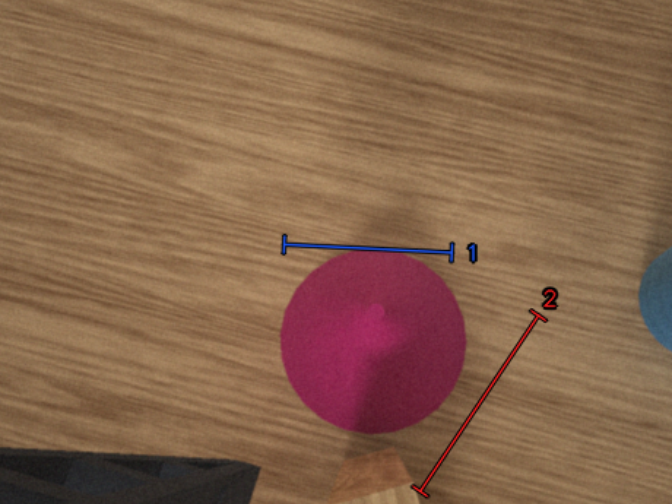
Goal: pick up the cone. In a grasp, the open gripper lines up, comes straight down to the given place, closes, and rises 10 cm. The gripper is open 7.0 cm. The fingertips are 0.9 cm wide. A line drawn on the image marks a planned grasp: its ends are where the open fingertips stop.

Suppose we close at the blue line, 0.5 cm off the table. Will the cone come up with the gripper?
No
